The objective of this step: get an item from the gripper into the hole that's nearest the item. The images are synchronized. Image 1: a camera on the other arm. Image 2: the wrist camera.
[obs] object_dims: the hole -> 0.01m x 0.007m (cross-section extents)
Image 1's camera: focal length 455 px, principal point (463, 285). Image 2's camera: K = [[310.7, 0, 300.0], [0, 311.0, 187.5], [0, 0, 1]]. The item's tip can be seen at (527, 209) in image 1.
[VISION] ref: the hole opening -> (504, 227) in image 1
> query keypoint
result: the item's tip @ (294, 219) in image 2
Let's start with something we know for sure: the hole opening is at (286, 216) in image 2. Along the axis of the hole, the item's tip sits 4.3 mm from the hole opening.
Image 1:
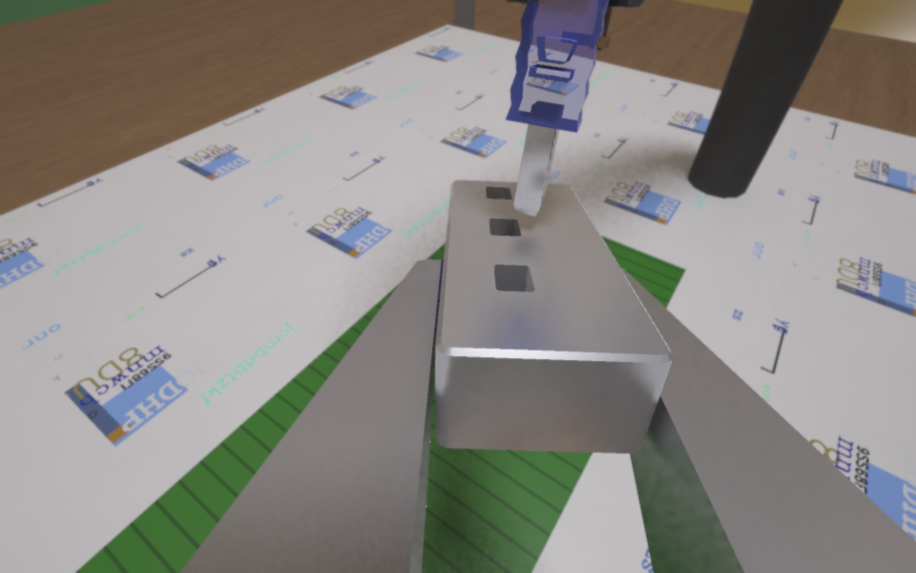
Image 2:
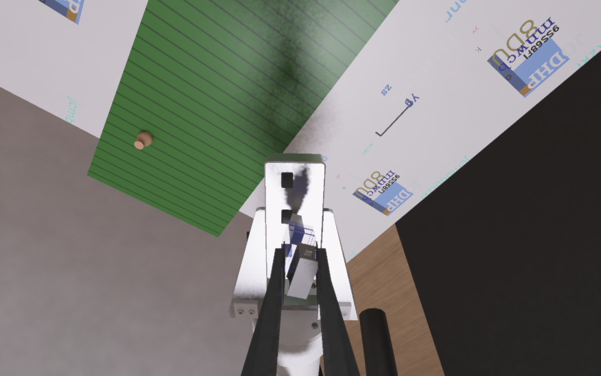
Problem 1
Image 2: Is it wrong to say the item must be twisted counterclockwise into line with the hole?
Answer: No
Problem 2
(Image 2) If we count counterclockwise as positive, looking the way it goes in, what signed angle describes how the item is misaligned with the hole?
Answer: -16°
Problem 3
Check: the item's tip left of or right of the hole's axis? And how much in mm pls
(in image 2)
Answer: right, 5 mm
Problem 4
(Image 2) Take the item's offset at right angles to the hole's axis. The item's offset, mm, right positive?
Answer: 5 mm
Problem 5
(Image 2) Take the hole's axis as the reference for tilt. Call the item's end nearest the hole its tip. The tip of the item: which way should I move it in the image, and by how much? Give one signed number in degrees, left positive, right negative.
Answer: -5°
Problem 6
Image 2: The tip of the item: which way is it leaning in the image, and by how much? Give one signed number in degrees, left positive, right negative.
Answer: 5°
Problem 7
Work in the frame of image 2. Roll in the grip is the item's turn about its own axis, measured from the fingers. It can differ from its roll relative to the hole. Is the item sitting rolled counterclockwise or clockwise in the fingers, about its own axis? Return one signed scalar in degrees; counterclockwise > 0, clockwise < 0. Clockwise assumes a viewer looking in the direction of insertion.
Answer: -17
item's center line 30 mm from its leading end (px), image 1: (556, 64)
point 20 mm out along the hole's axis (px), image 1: (512, 138)
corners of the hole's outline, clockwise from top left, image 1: (488, 218), (517, 219), (521, 236), (490, 235)
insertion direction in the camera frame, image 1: [-0.04, 0.86, 0.51]
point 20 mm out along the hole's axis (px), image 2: (285, 232)
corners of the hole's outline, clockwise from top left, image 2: (281, 209), (292, 209), (292, 224), (281, 224)
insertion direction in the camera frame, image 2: [0.00, -0.35, 0.94]
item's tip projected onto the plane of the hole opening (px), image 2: (294, 216)
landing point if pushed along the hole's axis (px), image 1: (525, 226)
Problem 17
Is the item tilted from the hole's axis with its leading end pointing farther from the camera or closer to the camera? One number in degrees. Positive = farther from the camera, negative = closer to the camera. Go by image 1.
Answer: -1
